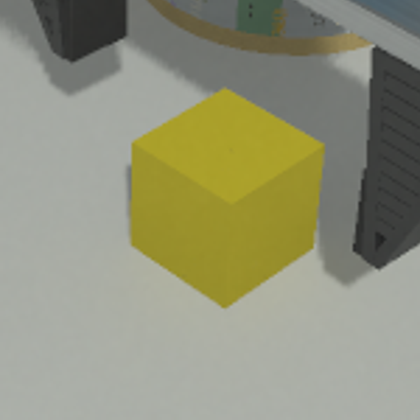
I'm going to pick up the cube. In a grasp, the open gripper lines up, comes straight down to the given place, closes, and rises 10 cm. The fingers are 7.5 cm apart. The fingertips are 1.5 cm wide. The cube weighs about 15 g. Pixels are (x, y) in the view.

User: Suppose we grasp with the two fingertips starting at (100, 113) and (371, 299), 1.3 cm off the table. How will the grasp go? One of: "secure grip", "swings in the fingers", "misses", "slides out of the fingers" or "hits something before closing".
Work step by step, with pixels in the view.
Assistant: Way in: clear.
The fingers overlap it by 1.3 cm from their tips.
Width at the pads: 2.5 cm
Once gripped, the pads press on it head-on.
Weight: about 15 g
Center of mass: (224, 196), 0.0 cm horizontally from the middle of where it's gripped
The pads can hold that.
Answer: secure grip
